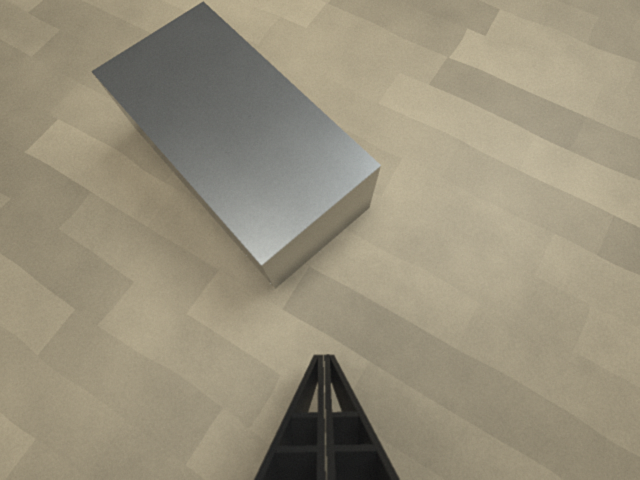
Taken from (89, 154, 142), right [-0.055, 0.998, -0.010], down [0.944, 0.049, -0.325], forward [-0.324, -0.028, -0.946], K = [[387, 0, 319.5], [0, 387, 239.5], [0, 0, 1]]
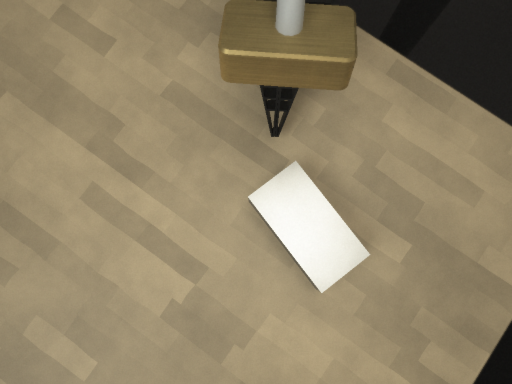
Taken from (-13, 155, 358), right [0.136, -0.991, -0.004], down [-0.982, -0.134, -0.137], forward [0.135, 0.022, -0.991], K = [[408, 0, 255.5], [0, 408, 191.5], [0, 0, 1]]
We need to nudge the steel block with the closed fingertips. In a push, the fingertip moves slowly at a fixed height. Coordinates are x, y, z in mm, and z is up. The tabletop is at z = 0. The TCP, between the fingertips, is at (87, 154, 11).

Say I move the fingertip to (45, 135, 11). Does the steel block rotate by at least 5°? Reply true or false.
false

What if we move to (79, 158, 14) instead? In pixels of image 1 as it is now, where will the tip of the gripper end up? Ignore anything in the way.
(340, 340)

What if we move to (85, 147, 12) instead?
(304, 358)

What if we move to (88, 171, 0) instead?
(375, 371)

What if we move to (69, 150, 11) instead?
(315, 310)
